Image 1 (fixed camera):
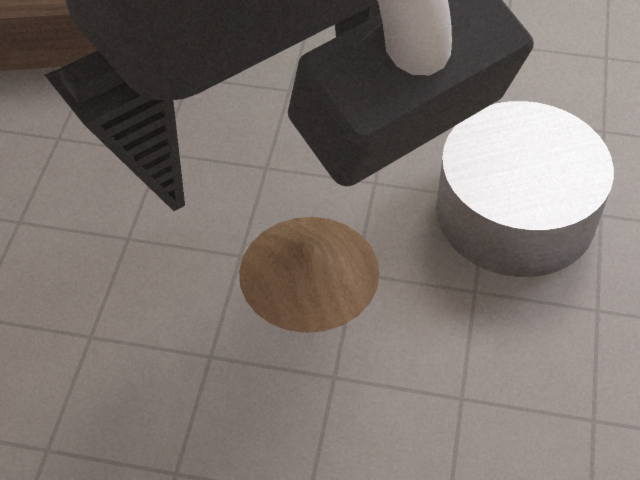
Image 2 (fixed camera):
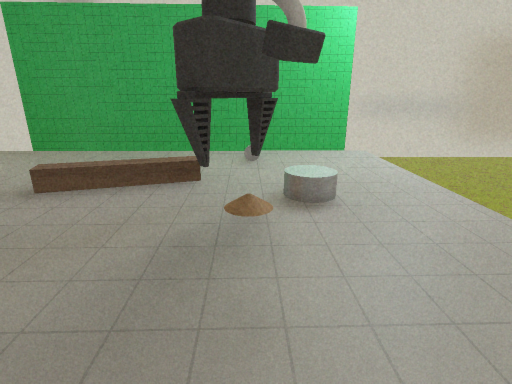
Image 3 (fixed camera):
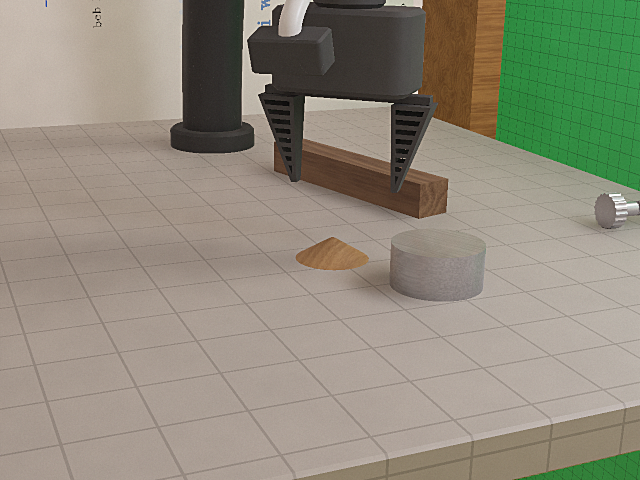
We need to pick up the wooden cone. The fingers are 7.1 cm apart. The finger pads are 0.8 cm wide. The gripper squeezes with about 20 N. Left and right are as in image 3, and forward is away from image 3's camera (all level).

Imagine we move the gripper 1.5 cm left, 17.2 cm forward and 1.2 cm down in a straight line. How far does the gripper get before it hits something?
All the way
